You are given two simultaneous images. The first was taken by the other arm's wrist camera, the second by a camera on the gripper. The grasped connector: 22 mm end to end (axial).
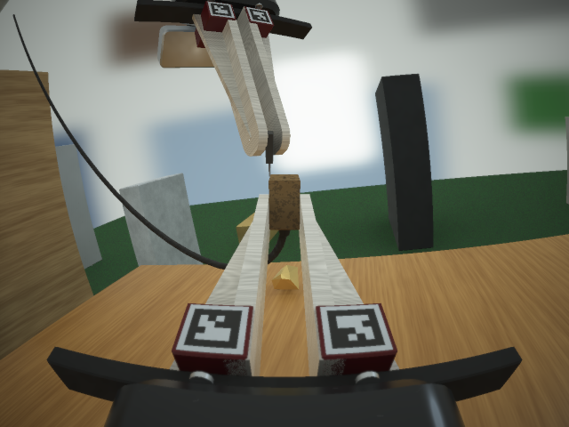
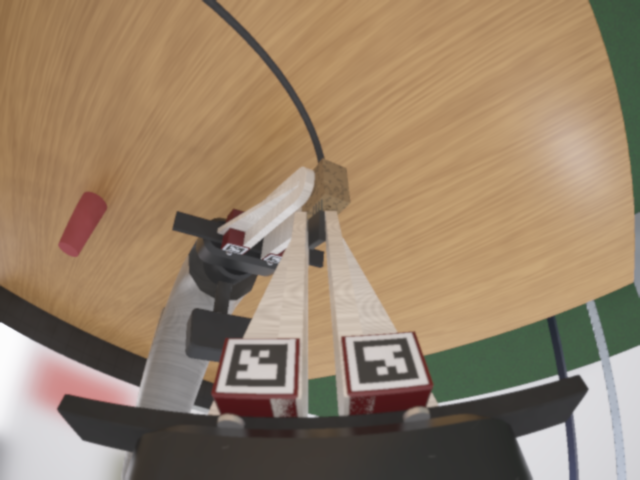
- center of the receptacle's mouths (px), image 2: [325, 210]
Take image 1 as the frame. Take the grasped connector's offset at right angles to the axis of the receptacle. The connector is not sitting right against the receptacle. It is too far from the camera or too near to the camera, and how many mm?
Too far from the camera, by 4.8 mm.
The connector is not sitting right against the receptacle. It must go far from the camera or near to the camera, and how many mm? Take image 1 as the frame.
Near to the camera, by 4.8 mm.
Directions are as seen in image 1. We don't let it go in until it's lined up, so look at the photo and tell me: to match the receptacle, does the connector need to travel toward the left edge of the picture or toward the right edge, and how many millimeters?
Toward the right edge, 7.4 mm
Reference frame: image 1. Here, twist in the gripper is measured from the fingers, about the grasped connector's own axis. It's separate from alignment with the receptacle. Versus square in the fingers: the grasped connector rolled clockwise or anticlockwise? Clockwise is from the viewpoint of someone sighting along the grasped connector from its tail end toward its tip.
clockwise
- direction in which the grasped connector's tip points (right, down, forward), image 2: [0.03, -0.91, 0.42]
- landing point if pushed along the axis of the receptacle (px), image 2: [317, 201]
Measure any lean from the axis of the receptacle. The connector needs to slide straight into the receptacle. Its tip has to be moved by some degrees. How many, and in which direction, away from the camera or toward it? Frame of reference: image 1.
7.6 degrees, toward the camera.
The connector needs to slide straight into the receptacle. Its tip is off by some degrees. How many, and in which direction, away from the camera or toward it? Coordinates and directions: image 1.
7.6 degrees, away from the camera.
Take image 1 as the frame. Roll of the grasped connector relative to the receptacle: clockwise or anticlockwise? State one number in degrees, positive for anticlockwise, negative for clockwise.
0.3
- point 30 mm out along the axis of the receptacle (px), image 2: [328, 265]
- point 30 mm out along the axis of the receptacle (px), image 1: [284, 116]
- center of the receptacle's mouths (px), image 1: [284, 177]
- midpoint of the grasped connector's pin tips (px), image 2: [317, 202]
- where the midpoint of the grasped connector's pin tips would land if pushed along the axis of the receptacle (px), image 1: [269, 176]
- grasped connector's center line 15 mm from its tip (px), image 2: [316, 231]
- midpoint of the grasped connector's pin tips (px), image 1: [269, 174]
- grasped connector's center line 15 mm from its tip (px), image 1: [269, 145]
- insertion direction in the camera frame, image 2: [-0.04, -0.85, 0.52]
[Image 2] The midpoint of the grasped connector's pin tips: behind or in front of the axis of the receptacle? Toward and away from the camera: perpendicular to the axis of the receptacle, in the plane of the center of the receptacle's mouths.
in front
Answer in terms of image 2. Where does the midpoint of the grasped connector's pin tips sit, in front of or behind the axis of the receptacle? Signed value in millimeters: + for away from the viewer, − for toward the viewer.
-8.0
